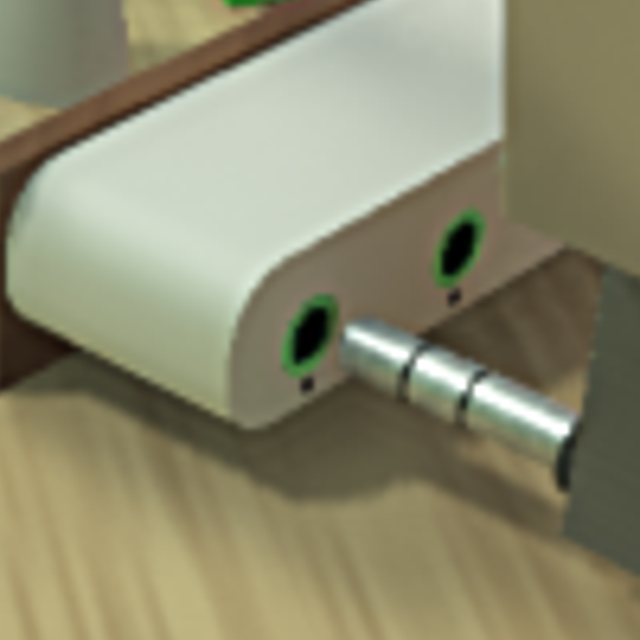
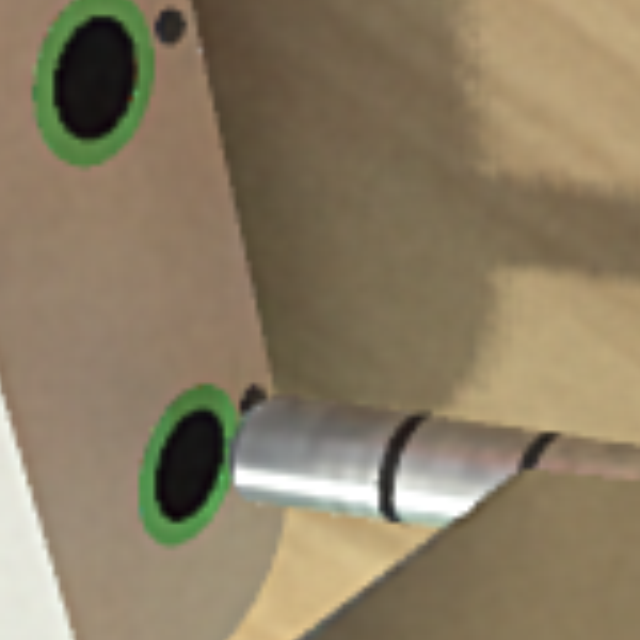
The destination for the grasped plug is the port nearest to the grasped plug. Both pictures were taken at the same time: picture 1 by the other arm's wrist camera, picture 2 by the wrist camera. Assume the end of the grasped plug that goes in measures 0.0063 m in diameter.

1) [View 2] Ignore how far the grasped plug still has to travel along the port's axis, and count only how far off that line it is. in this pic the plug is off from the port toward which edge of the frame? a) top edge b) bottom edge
a
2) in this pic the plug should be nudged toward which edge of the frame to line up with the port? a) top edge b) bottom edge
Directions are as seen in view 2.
b
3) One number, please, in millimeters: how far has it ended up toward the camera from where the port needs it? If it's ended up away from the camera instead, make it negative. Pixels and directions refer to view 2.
+1.4 mm
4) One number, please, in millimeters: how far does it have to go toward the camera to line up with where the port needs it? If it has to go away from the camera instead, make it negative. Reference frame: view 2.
-1.4 mm
